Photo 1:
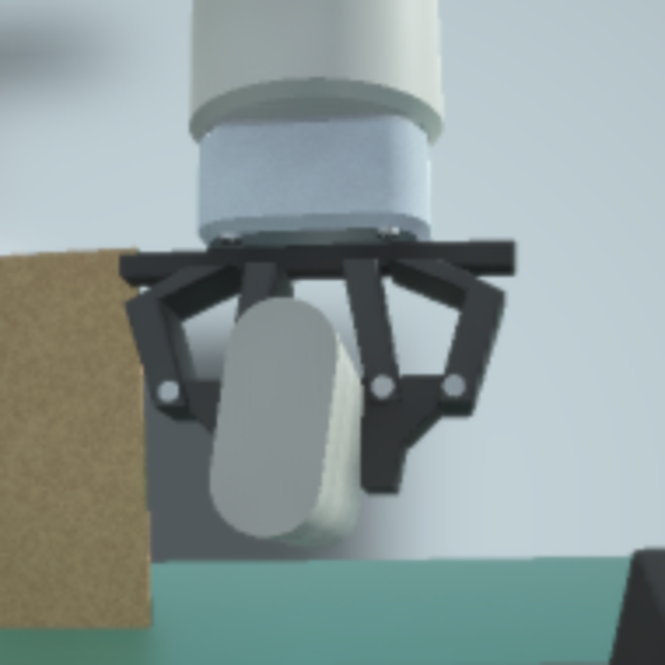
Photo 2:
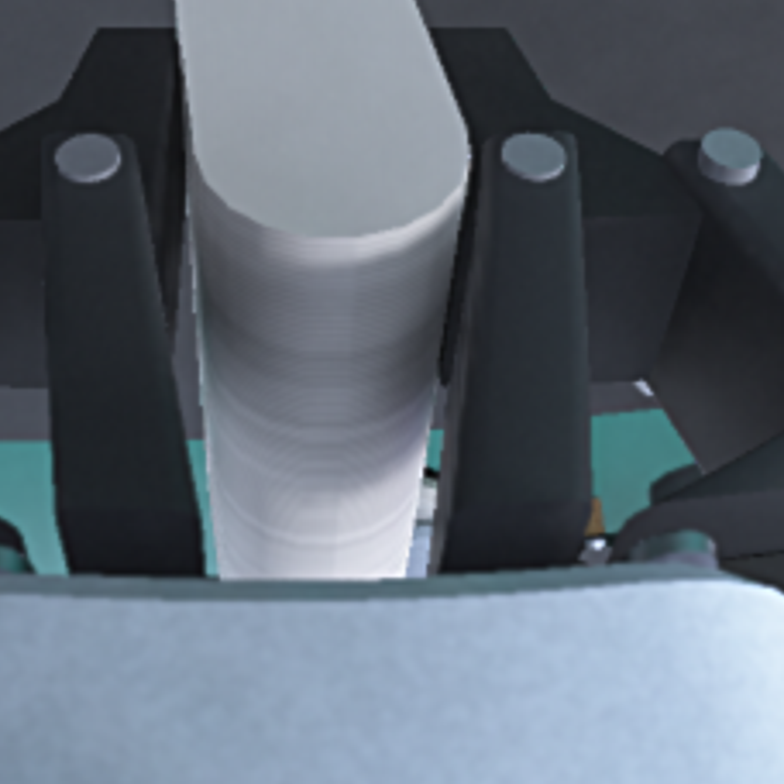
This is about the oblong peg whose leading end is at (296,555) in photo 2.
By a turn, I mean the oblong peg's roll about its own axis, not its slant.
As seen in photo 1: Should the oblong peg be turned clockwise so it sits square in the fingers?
No
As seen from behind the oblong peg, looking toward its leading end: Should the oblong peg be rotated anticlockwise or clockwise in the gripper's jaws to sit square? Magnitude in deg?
Clockwise, 7°
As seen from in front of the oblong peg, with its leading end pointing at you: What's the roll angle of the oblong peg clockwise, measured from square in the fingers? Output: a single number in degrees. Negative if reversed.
7
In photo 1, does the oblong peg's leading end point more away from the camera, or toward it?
Toward
